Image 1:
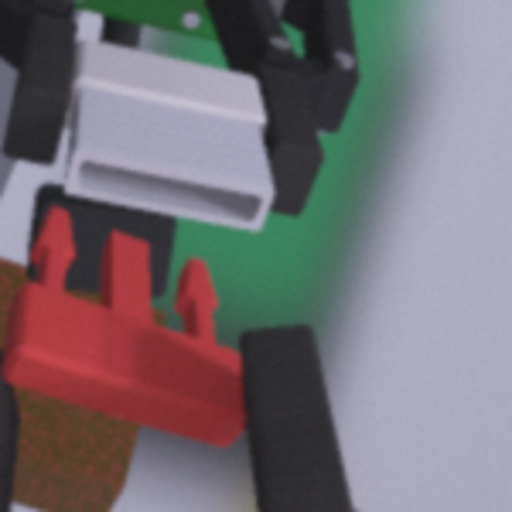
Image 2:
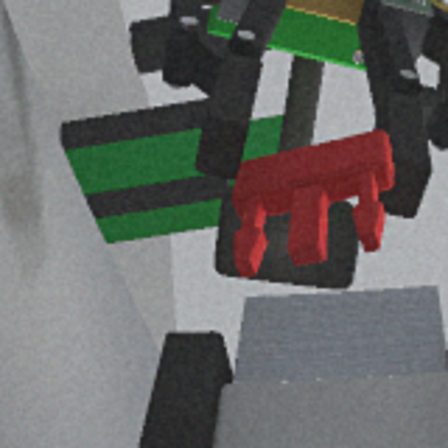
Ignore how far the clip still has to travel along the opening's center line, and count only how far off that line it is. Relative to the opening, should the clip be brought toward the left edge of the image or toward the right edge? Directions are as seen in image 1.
It should be brought toward the right edge.

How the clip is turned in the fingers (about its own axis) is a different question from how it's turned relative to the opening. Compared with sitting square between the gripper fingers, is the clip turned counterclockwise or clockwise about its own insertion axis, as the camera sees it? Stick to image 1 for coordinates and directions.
Clockwise

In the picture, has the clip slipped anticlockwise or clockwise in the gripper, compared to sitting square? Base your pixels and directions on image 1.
clockwise

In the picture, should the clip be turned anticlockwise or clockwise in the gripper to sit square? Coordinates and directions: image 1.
anticlockwise

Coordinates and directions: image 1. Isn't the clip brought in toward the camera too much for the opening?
No

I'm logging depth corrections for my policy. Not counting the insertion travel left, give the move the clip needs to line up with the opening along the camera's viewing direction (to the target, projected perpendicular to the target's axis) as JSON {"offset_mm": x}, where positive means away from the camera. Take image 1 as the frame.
{"offset_mm": -3.6}

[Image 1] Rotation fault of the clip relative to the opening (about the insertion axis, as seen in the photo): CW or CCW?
CW
